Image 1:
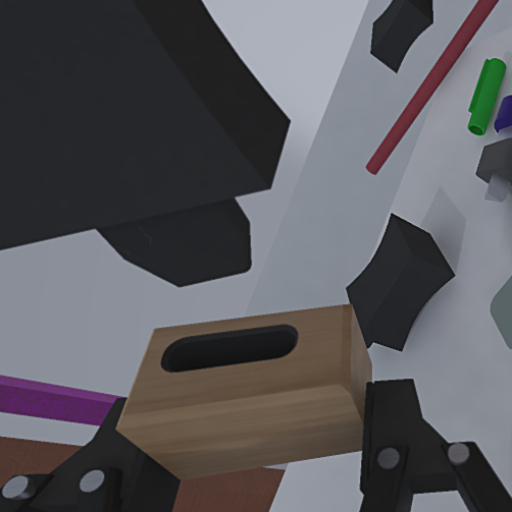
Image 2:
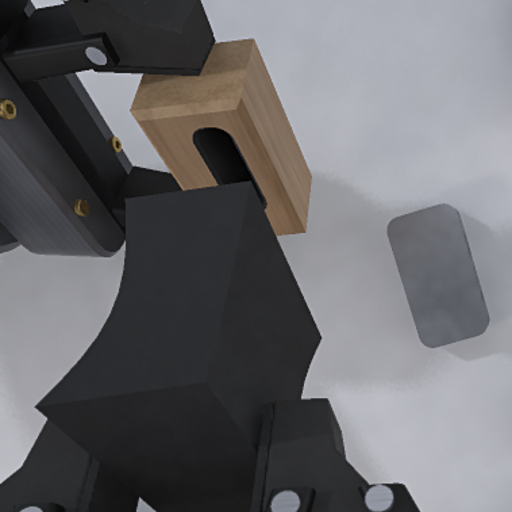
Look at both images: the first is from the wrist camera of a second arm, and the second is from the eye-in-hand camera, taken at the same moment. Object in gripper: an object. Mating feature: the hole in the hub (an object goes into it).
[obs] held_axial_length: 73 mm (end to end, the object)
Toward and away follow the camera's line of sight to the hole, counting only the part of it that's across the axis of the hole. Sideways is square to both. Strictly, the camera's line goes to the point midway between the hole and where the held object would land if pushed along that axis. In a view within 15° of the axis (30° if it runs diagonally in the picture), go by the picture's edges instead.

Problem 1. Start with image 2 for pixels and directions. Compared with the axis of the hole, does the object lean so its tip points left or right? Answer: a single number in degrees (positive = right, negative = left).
1
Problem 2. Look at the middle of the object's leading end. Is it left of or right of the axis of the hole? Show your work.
Tip at [248, 223], hole at [232, 173]
Gap along the axis ≈ 16.4 mm
Pushed straight in, it lands at [256, 179]
Its miss has a component of 24.8 px right
Scale that way ≈ 4.1 px/mm
Offset = 24.8 / 4.1 = 6.0 mm
Answer: Right
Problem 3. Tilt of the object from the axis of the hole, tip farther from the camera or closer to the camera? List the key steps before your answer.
If it were straight, the object would be seen about 47° from end-on
It's seen about 39° from end-on
Its tail end leans 47 - 39 = 8° closer to the camera, so its tip points farther from the camera
Answer: Farther
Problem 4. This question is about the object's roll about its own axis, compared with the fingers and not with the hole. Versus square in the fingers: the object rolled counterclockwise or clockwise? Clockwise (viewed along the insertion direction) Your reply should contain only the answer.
Counterclockwise
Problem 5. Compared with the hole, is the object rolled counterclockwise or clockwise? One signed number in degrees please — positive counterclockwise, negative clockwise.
0
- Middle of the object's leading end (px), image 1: [214, 274]
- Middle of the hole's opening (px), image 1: [231, 347]
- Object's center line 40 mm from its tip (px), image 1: [44, 55]
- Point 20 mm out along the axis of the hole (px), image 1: [184, 280]
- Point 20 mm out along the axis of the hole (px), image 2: [220, 228]
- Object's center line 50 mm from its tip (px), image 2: [215, 374]
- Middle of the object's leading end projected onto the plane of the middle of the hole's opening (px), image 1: [247, 328]
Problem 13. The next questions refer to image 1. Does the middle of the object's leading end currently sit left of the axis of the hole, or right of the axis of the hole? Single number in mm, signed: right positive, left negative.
5.1
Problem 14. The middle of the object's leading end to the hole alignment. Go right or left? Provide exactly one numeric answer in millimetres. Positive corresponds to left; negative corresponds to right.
5.1
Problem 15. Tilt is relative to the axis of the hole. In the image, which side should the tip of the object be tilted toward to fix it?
Left
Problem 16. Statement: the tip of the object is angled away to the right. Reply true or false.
true
